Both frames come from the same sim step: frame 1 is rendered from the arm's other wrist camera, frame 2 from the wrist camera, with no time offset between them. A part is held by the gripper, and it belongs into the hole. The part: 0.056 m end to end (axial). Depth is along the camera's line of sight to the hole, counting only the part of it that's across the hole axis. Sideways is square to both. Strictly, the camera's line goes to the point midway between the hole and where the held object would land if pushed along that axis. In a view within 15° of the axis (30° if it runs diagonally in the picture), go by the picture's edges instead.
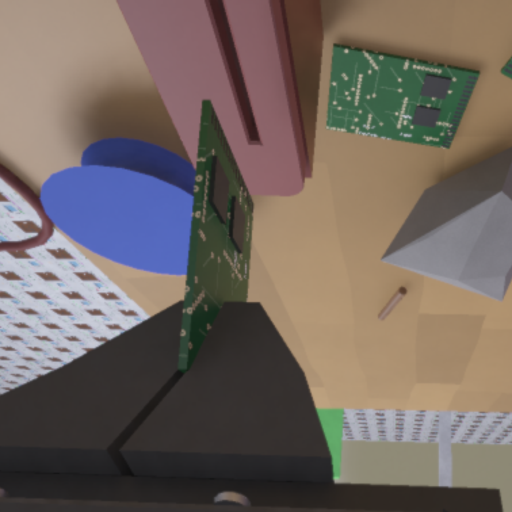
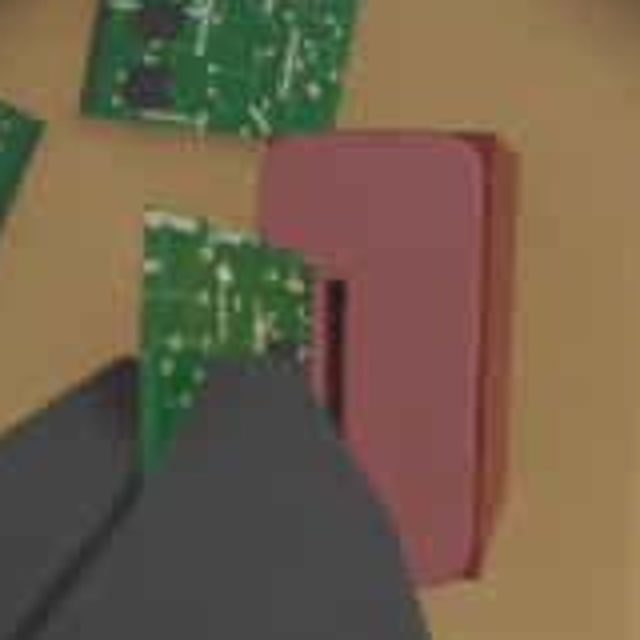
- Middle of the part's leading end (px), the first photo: (232, 159)
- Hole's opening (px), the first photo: (237, 79)
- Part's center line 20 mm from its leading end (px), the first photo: (226, 237)
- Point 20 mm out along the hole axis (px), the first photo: (227, 148)
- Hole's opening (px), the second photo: (331, 413)
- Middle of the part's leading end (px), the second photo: (303, 400)
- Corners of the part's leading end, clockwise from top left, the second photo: (303, 258), (315, 258), (306, 541), (295, 540)
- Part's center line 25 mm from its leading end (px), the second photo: (248, 408)
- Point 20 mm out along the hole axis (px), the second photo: (299, 438)
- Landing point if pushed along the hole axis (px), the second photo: (334, 381)
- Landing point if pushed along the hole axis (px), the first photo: (240, 97)

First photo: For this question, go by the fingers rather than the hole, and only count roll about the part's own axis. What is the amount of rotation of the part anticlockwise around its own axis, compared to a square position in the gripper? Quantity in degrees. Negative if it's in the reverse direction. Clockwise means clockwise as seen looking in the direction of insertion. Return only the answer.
-1

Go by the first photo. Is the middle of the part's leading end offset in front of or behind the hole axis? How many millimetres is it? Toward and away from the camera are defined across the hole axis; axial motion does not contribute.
4.6 mm behind

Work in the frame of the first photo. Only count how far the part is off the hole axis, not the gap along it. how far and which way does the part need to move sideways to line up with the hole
1.4 mm left

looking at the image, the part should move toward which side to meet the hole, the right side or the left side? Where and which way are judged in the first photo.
the left side

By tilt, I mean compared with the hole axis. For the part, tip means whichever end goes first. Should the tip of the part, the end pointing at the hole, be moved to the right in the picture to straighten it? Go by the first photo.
Yes

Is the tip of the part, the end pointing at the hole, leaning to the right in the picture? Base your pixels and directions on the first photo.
No

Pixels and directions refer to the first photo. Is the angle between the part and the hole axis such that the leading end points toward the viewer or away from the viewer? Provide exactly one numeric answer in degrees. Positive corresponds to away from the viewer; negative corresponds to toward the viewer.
-6

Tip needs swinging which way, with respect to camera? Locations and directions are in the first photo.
Away from the camera.
